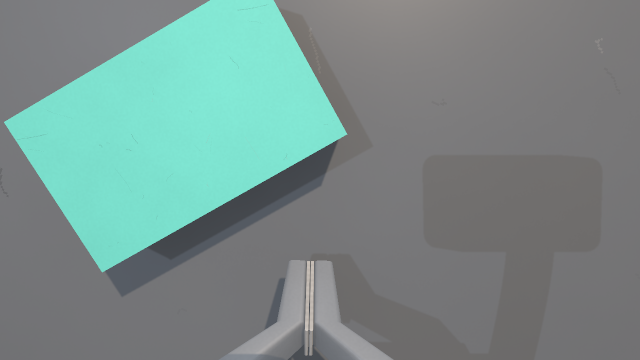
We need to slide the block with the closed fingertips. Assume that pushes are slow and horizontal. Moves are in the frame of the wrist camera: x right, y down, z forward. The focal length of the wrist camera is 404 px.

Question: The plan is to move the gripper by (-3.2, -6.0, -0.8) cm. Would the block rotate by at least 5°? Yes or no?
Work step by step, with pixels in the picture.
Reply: The push goes from (310, 273) to (206, 86).
In the picture, it goes mostly up.
The center of mass is at (192, 128).
The push's line passes right of the center of mass.
Pushing up, right of the center of mass, turns it counterclockwise.
Answer: Yes

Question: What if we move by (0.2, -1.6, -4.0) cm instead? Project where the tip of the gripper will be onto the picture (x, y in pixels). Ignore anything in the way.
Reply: (312, 245)

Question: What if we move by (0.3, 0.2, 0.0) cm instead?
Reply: (319, 278)

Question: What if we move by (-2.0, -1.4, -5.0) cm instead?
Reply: (210, 263)
